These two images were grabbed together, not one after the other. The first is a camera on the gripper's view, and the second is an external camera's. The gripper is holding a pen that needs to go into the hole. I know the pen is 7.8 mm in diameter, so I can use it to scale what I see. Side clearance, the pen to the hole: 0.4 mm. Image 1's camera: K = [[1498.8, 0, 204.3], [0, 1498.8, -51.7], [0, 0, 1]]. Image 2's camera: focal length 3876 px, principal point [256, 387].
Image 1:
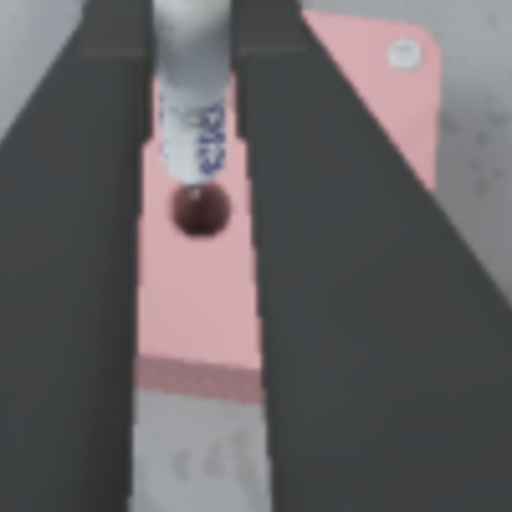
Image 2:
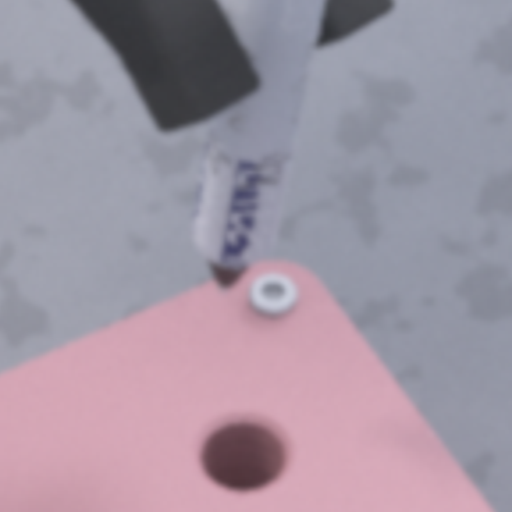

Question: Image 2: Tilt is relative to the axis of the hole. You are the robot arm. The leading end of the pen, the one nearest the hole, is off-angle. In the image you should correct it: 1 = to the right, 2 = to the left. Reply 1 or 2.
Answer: 1

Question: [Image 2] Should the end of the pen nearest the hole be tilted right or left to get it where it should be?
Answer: right

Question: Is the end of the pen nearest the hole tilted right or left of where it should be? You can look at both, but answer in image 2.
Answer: left

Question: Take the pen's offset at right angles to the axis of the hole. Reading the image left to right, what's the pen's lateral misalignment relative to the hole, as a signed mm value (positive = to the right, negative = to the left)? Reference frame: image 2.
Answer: -2.0 mm

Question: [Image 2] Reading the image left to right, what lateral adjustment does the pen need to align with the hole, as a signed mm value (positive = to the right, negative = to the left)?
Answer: +2.0 mm

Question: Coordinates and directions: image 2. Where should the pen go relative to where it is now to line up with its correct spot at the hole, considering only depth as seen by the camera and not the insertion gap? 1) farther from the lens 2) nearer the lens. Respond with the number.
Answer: 2

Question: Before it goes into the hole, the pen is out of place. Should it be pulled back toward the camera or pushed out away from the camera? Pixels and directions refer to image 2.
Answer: Pulled back

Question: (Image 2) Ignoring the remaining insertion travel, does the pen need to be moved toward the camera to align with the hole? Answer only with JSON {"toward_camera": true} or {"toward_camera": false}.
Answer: {"toward_camera": true}

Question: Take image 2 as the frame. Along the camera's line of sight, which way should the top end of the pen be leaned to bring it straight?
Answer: Away from the camera

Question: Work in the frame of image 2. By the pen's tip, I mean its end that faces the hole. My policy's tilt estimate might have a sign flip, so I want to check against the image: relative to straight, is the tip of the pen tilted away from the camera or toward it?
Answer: The tip is tilted away from the camera.
